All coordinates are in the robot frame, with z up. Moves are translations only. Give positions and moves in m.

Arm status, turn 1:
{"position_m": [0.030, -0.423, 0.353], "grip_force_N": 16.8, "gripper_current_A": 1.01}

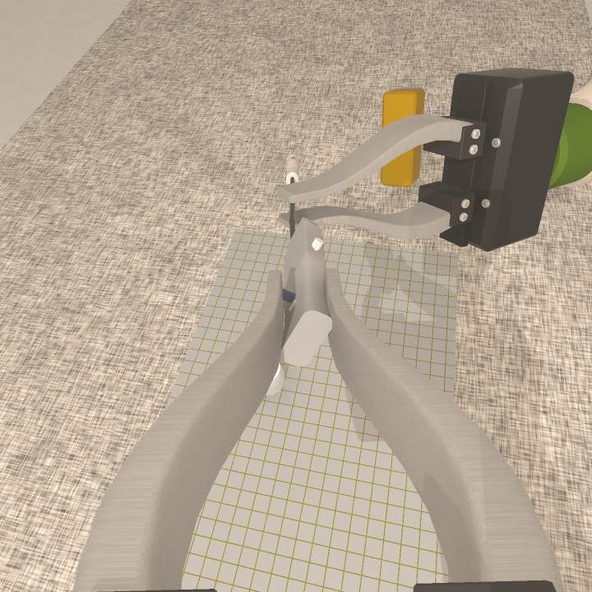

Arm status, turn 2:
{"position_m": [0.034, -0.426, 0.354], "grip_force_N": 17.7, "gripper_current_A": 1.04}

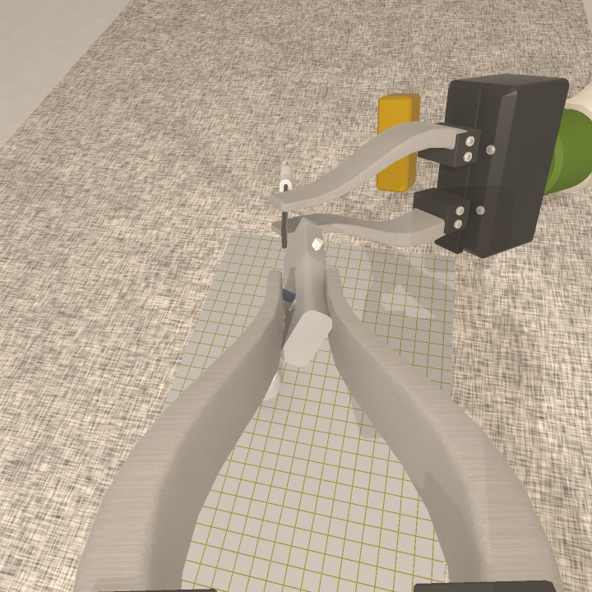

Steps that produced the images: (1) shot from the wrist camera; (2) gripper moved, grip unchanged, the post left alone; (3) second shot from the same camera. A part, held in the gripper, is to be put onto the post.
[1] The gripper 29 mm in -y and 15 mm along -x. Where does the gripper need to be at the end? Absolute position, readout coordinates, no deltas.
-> [0.019, -0.455, 0.354]
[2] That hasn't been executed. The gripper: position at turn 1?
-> [0.030, -0.423, 0.353]
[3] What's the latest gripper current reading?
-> 1.04 A
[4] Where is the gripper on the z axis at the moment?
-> 0.354 m
